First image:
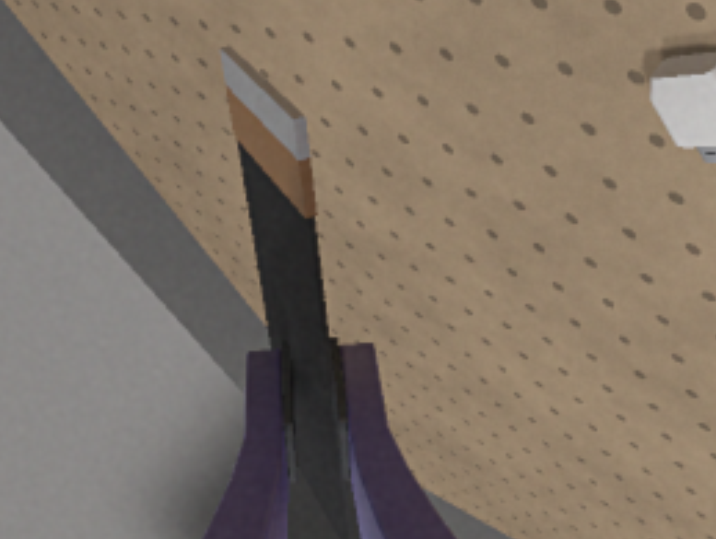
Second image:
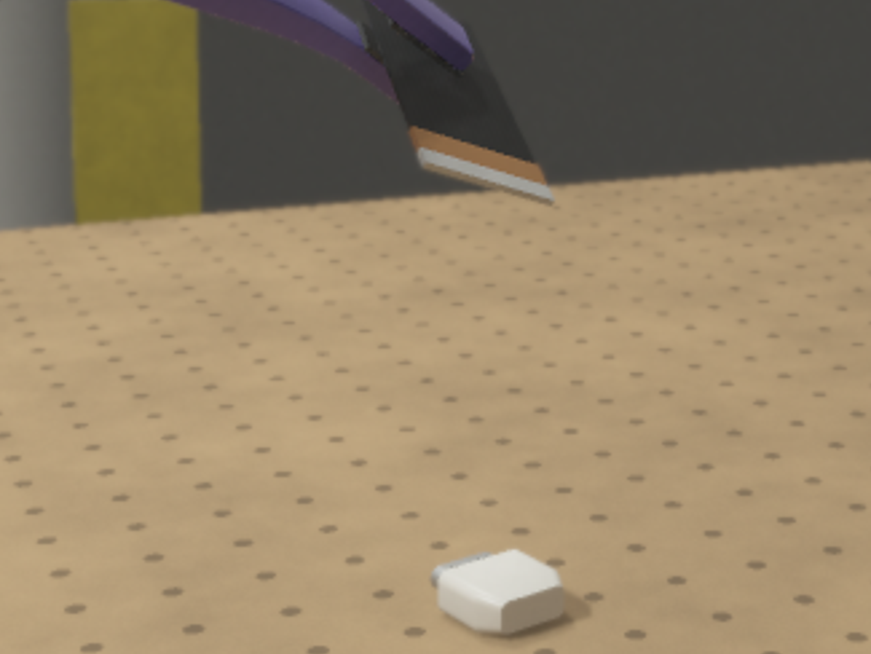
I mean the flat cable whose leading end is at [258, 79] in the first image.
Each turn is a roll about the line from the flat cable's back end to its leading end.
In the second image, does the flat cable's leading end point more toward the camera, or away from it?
toward
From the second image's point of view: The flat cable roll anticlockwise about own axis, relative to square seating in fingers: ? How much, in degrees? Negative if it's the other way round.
19
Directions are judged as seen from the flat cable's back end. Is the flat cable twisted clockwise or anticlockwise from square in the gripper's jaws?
clockwise
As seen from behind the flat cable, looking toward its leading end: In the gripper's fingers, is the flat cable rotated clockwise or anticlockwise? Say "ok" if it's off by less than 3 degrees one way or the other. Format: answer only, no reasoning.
clockwise
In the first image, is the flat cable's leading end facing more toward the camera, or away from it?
toward
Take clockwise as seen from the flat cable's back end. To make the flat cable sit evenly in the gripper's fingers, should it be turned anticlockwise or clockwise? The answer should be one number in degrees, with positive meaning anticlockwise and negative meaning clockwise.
19
